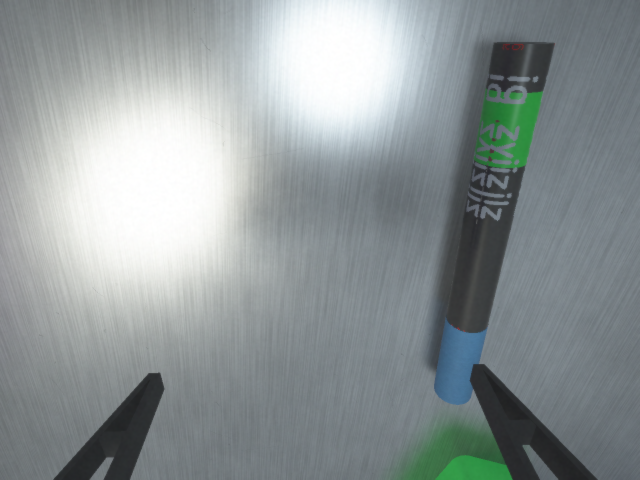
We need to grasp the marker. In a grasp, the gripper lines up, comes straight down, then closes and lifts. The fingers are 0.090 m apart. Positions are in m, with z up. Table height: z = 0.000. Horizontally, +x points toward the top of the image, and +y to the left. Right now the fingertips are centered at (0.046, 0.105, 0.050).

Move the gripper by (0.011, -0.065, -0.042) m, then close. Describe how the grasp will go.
It's held firmly, and lifts cleanly.

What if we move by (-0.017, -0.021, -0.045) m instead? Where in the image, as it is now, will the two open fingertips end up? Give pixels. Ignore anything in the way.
(257, 323) and (475, 317)

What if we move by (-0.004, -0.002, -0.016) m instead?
(185, 351) and (456, 344)
